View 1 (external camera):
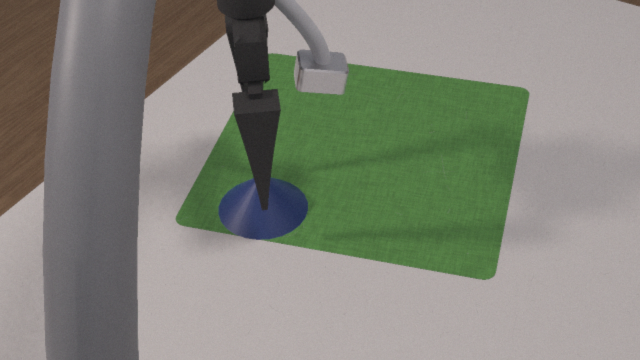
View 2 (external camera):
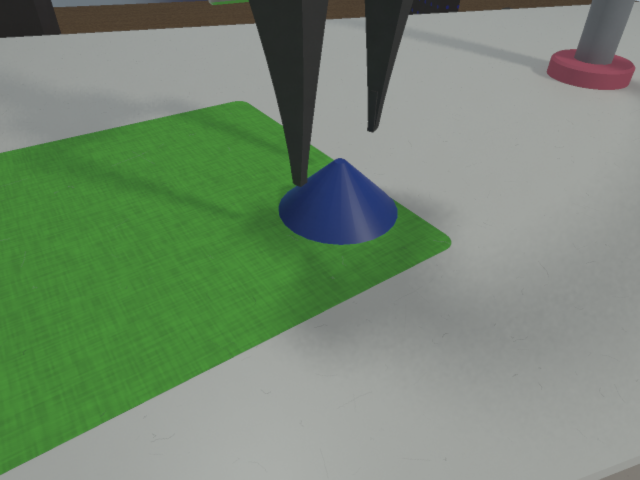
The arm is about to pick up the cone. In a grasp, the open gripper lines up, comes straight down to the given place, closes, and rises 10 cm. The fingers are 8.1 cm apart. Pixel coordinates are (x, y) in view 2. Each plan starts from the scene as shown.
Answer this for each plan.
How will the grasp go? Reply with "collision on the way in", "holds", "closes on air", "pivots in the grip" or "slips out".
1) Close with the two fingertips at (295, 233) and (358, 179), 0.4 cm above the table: slips out
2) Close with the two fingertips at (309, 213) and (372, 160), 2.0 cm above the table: slips out
